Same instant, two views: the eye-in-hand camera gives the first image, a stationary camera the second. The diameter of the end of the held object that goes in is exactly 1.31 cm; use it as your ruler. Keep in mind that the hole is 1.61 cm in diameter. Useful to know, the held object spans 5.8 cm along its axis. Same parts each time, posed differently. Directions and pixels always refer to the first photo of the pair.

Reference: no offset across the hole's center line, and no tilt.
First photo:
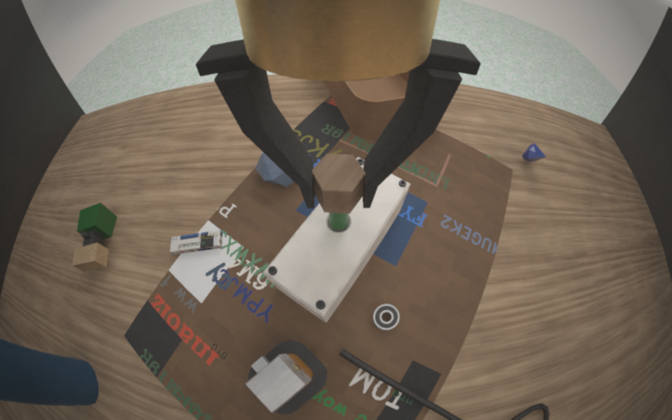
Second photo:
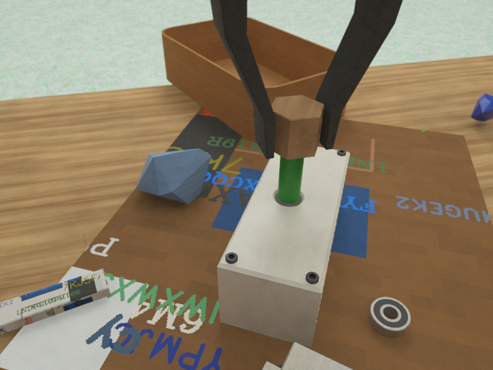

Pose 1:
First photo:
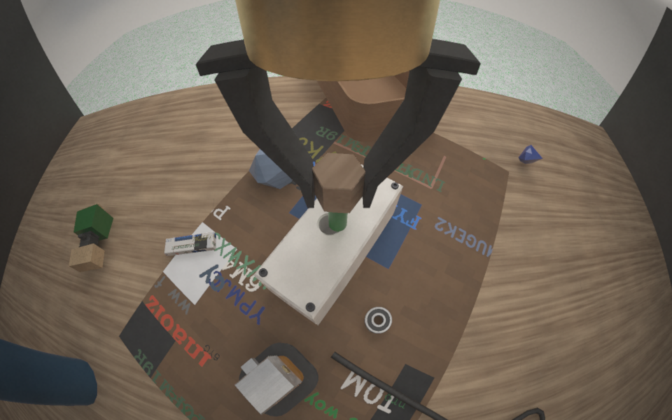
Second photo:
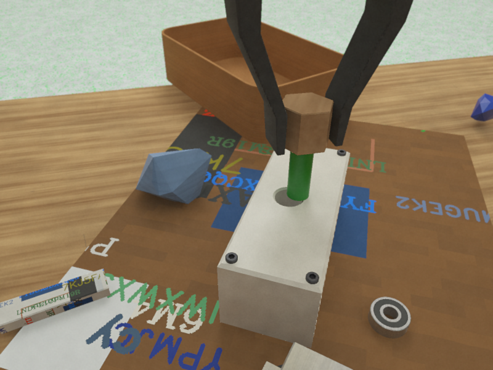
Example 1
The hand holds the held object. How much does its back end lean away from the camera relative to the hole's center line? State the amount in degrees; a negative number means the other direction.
2
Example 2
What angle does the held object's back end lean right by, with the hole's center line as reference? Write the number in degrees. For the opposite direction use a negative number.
1
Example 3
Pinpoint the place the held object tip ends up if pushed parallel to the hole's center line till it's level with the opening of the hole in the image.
[337, 223]

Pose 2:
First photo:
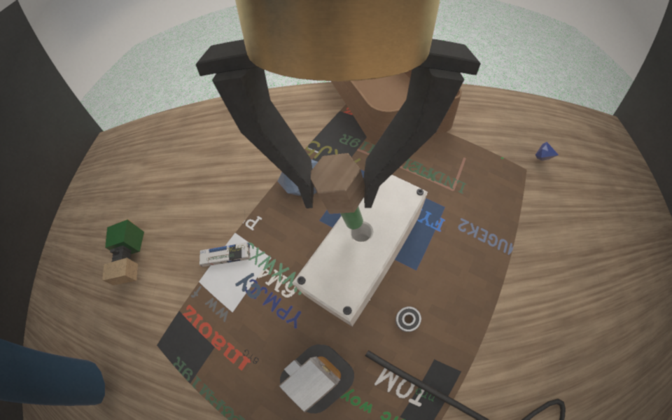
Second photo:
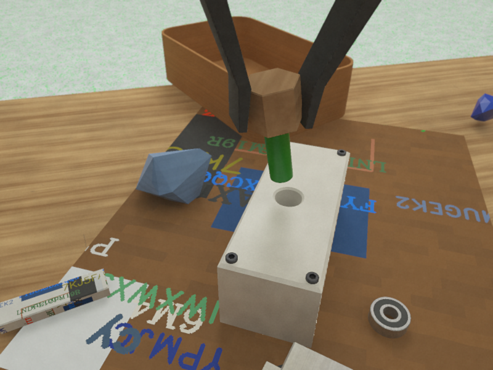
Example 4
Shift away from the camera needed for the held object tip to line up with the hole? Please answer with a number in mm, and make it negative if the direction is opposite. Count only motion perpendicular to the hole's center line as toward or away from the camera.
-1.4
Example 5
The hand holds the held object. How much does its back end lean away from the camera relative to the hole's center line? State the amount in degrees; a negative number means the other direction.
0
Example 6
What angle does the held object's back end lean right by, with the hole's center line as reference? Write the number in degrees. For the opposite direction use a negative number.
-9
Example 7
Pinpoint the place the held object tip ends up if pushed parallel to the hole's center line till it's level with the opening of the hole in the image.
[354, 230]

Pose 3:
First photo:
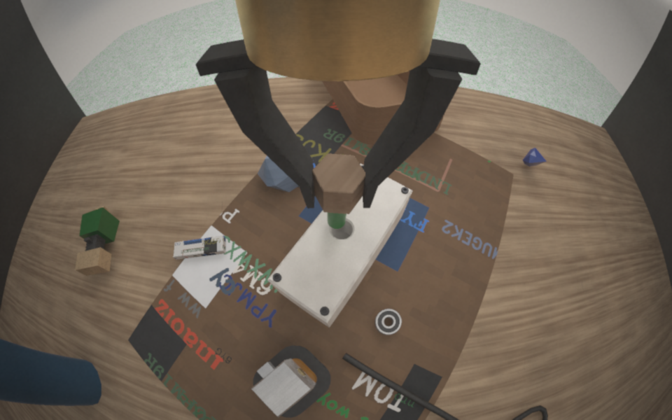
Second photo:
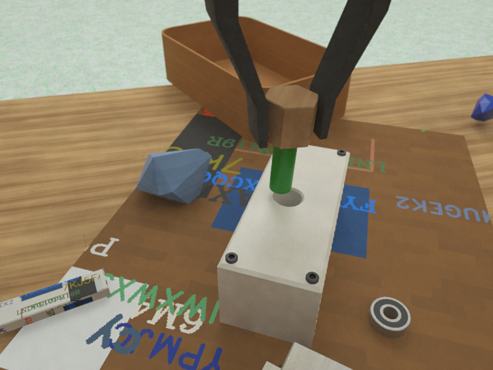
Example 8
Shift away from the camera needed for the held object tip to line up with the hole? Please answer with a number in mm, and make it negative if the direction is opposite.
-4.1
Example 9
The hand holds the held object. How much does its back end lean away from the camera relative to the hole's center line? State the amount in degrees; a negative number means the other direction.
-1
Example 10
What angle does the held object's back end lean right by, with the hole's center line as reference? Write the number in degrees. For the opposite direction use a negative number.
2
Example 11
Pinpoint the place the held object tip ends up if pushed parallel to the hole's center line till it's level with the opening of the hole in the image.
[336, 223]

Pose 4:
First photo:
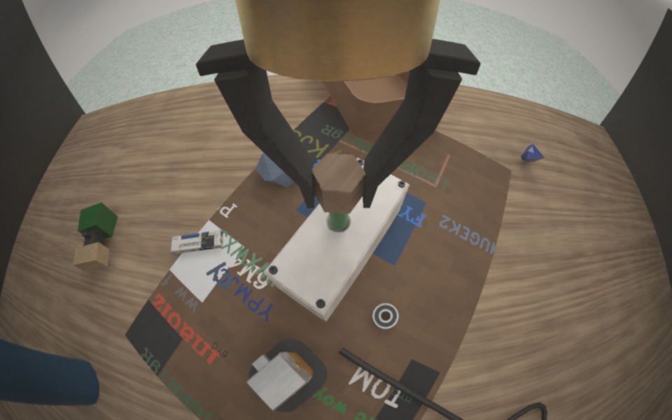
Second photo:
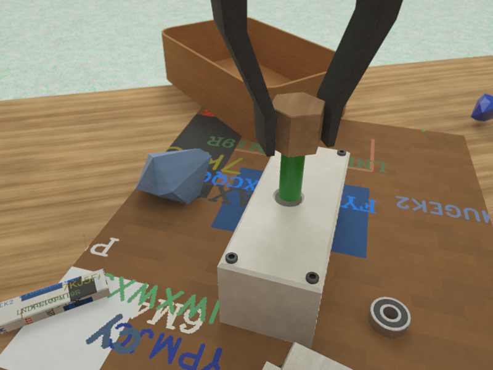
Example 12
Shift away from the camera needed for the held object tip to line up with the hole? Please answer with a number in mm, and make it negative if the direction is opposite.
1.0
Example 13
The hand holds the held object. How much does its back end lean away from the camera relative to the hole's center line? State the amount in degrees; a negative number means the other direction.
0
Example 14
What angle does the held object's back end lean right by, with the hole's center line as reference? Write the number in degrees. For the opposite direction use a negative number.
0
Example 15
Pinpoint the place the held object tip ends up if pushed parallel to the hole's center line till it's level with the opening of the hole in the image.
[338, 222]

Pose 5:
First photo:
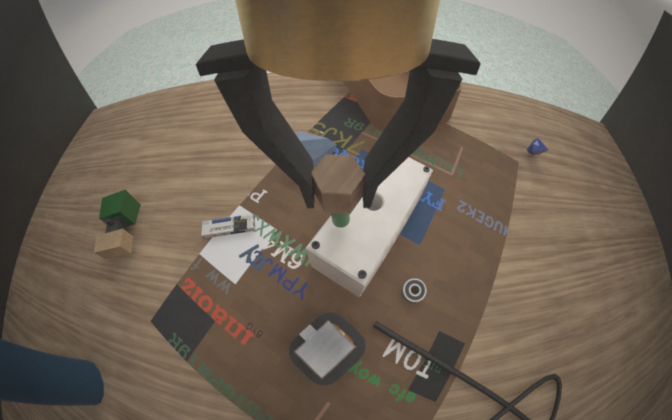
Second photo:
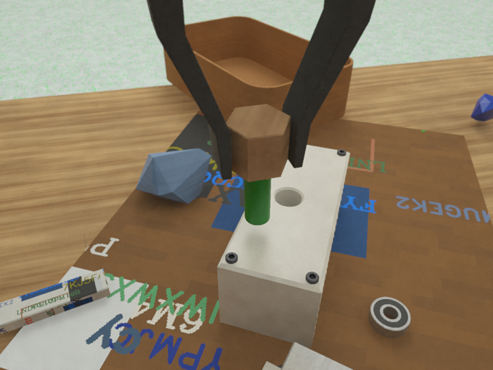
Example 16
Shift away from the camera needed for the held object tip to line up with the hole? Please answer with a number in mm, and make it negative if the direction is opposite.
24.6
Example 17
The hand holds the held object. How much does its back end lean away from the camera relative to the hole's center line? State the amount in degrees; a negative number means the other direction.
-3
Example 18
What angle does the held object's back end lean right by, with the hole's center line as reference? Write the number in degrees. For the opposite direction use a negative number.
-2
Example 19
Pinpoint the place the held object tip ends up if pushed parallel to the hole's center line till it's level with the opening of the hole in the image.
[340, 224]
